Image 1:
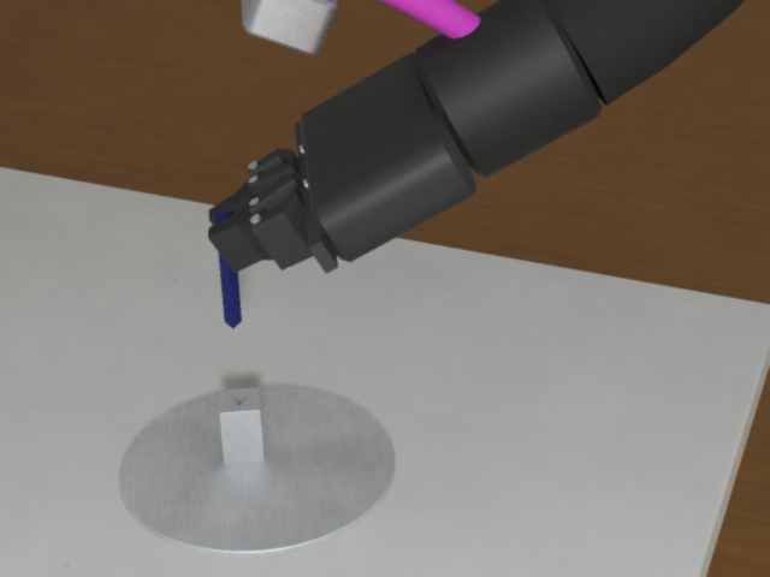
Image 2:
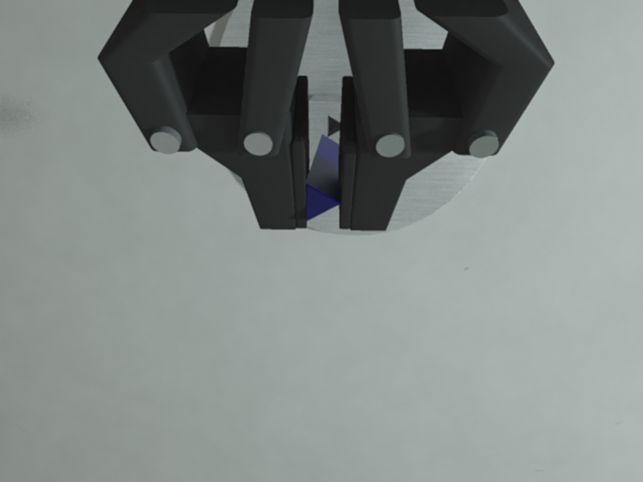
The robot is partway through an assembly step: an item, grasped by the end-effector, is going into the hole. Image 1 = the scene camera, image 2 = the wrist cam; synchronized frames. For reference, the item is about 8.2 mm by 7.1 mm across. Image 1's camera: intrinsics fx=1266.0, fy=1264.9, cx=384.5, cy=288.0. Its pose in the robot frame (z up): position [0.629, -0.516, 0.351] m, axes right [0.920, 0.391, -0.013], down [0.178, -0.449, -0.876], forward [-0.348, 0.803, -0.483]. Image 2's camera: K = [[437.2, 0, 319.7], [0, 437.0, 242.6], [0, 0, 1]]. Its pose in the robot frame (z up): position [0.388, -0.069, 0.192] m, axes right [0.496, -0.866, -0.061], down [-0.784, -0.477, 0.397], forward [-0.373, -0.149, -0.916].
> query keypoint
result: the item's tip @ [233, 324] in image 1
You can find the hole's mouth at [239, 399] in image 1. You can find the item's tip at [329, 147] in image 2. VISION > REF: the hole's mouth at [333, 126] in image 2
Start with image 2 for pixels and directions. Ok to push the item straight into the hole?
Yes. It's lined up and straight, so slide it straight in.
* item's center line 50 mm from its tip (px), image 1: [225, 228]
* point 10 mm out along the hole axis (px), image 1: [238, 382]
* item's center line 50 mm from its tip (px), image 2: [319, 193]
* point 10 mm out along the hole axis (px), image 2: [333, 130]
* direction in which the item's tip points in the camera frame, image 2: [0.06, -0.40, 0.92]
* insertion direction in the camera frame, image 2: [0.06, -0.40, 0.92]
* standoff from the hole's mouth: 42 mm
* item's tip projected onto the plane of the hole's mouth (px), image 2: [333, 126]
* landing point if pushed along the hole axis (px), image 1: [239, 399]
